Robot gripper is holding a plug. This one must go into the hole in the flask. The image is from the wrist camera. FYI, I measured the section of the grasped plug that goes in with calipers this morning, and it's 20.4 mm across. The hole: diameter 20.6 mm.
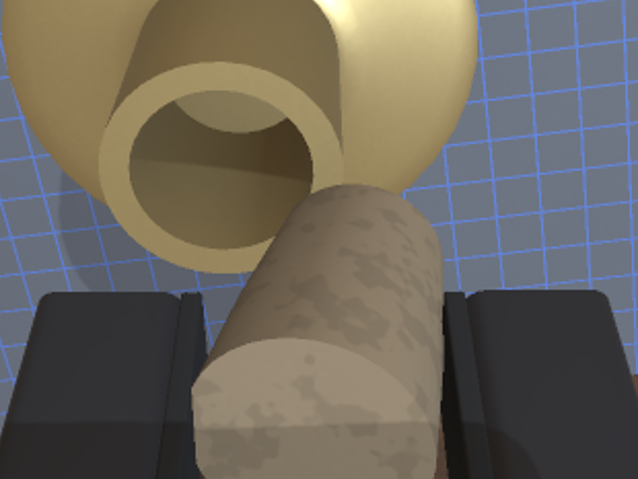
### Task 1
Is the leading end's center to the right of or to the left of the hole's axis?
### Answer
right
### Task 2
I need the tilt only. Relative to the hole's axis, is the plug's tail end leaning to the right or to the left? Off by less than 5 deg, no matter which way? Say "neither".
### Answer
left
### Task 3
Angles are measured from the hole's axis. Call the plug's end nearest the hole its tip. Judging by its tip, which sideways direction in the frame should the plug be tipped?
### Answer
Left
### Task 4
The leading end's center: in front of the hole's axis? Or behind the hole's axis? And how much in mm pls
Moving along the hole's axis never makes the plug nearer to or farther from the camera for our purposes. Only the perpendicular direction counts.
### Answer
behind, 4 mm
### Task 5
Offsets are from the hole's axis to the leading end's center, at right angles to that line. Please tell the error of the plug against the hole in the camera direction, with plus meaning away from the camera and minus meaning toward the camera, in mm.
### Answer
+4 mm
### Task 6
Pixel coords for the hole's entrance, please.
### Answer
[221, 172]
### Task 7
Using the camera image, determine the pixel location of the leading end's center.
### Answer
[360, 255]
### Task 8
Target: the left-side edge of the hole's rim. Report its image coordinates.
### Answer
[129, 168]
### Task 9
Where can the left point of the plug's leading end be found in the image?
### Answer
[279, 243]
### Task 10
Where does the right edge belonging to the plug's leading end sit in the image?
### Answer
[442, 268]
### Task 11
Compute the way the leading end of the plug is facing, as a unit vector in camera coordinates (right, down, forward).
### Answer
[0.20, -0.39, 0.90]
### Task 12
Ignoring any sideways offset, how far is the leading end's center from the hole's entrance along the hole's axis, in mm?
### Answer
9 mm
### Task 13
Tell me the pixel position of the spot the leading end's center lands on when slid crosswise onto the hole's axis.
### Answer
[214, 215]
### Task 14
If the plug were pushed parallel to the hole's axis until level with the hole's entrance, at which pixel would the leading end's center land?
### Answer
[357, 210]
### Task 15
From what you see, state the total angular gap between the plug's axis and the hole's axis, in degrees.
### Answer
11 deg
